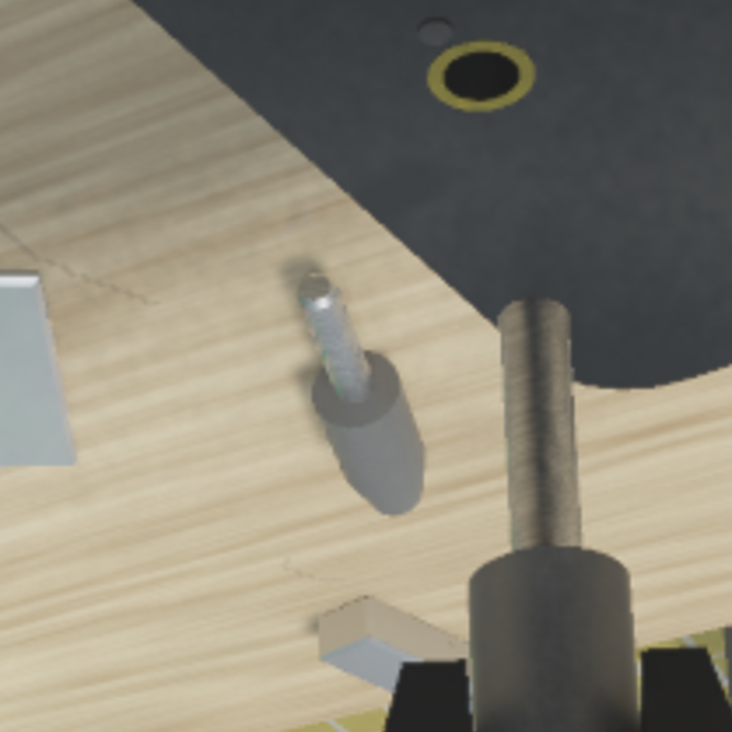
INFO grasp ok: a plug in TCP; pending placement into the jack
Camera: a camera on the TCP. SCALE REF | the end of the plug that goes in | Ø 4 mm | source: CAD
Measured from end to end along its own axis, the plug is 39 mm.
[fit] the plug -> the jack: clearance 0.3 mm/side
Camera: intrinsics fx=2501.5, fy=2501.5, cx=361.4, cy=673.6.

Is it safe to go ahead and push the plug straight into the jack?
Not yet. Shift the plug 2 mm to the left and 4 mm toward the viewer. Then guide it straight in.

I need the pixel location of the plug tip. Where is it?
(533,309)

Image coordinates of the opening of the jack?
(481,75)

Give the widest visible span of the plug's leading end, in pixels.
48

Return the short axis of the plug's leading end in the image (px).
27

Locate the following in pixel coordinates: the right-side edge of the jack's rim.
(520,73)

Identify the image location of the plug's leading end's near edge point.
(532,295)

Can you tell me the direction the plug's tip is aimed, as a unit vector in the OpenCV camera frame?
[-0.02, -0.90, 0.43]

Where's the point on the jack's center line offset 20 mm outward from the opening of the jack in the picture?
(495,364)

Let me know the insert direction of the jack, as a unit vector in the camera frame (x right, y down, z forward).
[-0.02, -0.90, 0.43]

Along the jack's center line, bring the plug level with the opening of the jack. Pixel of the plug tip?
(522,120)
